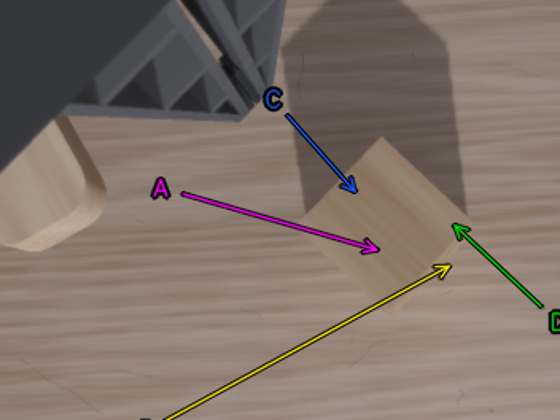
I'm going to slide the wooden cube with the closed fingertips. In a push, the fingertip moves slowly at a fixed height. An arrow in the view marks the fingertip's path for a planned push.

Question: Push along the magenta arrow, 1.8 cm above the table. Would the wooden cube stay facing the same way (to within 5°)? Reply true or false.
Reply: false
